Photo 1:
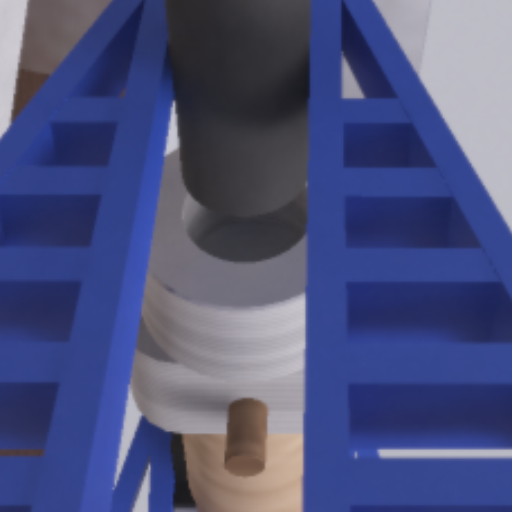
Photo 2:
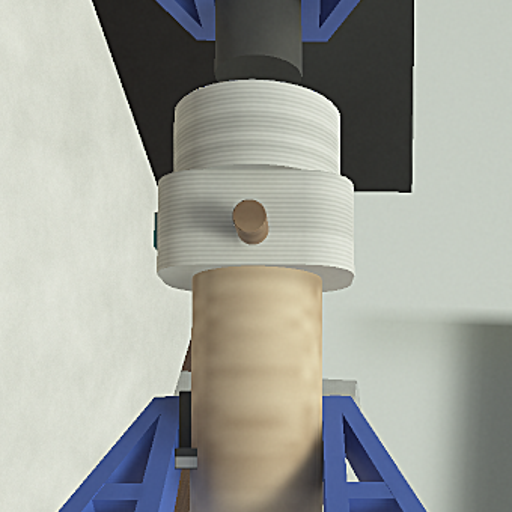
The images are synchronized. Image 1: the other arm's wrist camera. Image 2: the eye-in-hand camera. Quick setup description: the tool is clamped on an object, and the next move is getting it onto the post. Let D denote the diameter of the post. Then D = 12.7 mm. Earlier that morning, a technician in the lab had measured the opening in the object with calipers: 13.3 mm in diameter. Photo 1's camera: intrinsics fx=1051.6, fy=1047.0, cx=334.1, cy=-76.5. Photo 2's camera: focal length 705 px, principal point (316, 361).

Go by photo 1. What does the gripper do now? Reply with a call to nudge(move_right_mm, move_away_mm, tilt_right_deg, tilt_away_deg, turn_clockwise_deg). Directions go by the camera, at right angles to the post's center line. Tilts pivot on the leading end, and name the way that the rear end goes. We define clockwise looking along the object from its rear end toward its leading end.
nudge(0.0, 0.0, 0, 0, 0)
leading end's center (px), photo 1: (248, 208)
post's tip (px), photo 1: (246, 166)
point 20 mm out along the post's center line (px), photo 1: (252, 294)
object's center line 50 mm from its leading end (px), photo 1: (260, 472)
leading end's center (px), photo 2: (258, 118)
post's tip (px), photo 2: (258, 77)
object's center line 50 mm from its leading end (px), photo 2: (256, 464)
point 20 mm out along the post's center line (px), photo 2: (257, 210)
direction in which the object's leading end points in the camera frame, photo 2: [0.00, -1.00, 0.09]
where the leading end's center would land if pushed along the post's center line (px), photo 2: (258, 77)
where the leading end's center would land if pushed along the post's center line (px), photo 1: (246, 166)
